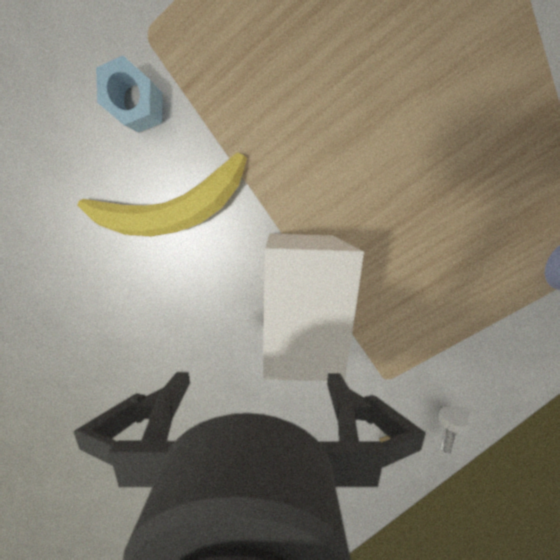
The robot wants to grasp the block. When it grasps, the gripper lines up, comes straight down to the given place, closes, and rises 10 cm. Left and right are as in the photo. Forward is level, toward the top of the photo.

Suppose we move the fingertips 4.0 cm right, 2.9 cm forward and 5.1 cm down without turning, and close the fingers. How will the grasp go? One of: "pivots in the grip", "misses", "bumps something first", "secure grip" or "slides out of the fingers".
secure grip

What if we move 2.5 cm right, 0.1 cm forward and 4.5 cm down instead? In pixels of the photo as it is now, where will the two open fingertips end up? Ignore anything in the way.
(239, 339) and (346, 340)

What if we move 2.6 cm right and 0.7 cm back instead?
(230, 385) and (365, 386)
